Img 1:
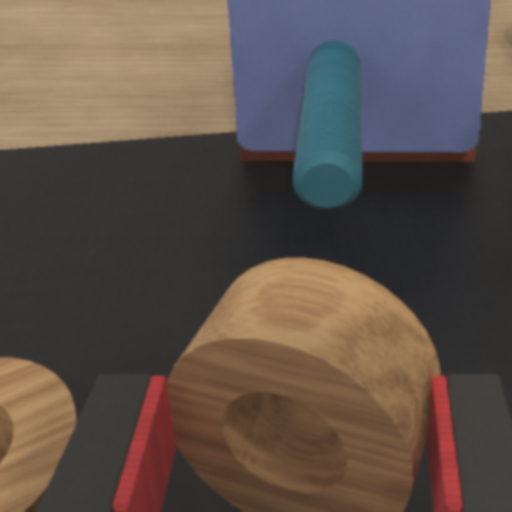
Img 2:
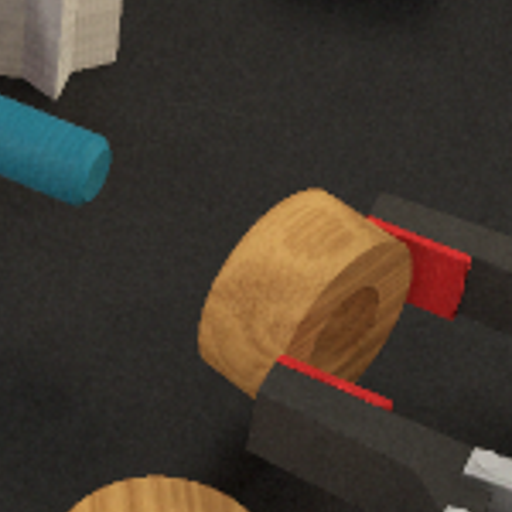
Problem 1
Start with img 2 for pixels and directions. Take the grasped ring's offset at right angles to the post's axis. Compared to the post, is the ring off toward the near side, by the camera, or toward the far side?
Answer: Toward the far side, 7 mm.
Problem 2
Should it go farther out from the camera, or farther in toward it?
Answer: Farther in toward the camera, 7 mm.
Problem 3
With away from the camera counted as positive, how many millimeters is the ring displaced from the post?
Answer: 7 mm
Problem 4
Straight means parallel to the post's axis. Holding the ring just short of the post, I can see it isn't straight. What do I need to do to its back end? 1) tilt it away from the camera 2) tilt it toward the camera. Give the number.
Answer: 1
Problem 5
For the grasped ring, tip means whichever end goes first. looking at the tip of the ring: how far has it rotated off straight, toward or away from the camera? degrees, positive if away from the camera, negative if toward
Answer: +13°
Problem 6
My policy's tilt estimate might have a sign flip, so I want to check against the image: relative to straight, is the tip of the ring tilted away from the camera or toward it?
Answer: The tip is tilted away from the camera.
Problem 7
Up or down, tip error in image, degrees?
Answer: Up 12°
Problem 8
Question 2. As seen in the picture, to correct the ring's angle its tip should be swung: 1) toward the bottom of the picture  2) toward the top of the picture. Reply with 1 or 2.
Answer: 1
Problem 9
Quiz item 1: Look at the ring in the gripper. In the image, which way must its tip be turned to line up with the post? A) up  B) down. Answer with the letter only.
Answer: B
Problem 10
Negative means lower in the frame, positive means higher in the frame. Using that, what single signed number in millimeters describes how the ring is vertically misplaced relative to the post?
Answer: -6 mm
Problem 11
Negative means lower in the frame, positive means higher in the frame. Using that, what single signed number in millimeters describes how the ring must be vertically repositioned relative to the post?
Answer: +6 mm
